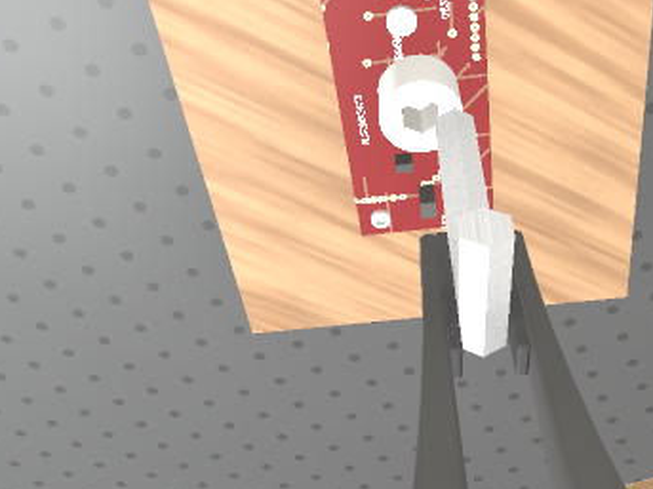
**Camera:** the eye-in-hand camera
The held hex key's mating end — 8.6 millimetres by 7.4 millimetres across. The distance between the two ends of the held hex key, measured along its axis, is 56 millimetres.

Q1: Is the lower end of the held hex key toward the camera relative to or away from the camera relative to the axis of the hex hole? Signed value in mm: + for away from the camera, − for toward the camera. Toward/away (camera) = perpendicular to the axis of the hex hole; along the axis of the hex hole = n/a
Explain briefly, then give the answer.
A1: Leading end at [454, 124], hex hole at [421, 117]
Gap along the axis ≈ 4.9 mm
Pushed straight in, it lands at [451, 111]
Its miss has a component of 1.5 px toward the camera
Scale that way ≈ 4.04 px/mm
Offset = 1.5 / 4.04 = 0.4 mm
So: -0.4

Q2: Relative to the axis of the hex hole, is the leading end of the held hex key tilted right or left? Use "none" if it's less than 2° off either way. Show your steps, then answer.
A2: Leading end at [454, 124]
50 mm back along its center line: [479, 306]
If it were straight, that would be at [485, 301]
The difference has a component of 6.5 px left
At about 6.54 px/mm, that's 6.5 / 6.54 = 1.0 mm
Its tail end leans asin(1.0 / 50) = 1° that way, so its leading end points right
So: none

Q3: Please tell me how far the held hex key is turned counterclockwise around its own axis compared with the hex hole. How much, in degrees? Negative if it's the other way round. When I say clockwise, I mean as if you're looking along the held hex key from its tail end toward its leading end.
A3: -4

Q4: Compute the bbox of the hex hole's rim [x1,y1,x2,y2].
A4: [401, 100, 440, 134]

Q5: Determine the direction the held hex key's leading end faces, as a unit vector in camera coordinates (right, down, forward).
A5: [0.00, -0.61, 0.79]
